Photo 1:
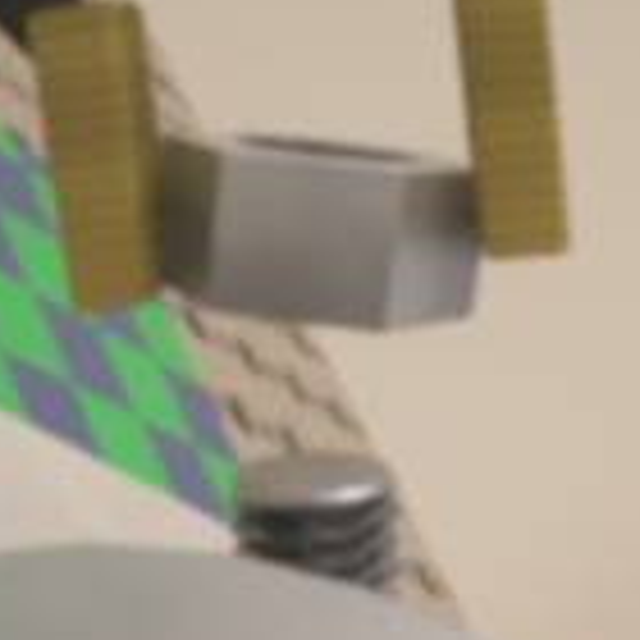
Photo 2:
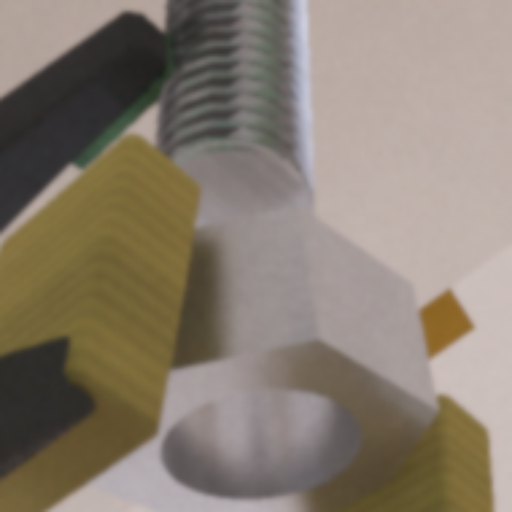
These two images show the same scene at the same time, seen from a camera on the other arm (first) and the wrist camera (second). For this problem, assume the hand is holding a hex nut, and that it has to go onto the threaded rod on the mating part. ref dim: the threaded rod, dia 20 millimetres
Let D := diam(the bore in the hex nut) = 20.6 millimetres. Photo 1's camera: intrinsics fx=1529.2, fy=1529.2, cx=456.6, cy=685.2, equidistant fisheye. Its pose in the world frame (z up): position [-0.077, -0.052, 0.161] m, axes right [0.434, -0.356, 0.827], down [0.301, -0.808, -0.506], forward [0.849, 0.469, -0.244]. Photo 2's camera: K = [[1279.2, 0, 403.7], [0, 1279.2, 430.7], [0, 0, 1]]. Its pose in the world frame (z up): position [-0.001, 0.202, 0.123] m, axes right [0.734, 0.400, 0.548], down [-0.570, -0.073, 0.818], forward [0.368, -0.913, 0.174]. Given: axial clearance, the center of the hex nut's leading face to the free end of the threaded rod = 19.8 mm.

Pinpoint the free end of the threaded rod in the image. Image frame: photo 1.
(312, 471)

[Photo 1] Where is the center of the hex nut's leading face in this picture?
(309, 297)

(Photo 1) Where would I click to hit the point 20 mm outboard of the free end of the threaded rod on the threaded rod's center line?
(307, 299)

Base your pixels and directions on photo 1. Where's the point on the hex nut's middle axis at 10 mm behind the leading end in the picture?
(319, 211)

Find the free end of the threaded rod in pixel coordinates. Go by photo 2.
(232, 211)

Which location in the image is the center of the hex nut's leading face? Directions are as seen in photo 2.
(247, 318)

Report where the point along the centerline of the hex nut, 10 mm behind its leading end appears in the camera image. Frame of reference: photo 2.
(256, 392)

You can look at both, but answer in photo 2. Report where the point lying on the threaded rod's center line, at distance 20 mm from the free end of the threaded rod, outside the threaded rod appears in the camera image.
(230, 331)

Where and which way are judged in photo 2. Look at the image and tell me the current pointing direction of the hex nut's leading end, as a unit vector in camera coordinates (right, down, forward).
[-0.15, -0.83, 0.53]

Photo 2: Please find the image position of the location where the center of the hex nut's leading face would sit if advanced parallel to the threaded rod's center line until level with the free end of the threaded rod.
(248, 199)

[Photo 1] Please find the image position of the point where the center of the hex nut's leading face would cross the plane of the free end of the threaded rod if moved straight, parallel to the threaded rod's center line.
(313, 465)

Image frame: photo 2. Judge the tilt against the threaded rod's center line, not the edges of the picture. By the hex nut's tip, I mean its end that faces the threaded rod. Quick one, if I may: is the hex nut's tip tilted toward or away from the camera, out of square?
Toward

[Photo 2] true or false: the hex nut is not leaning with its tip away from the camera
true

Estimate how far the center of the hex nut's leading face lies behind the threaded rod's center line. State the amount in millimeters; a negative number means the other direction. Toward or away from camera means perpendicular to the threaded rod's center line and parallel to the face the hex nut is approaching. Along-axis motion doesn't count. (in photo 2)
-1.9

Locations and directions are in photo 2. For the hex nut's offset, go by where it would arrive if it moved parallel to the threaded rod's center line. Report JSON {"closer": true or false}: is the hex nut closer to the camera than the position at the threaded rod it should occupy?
{"closer": true}

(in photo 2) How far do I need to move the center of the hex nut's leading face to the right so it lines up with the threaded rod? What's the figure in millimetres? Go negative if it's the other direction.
-1.9
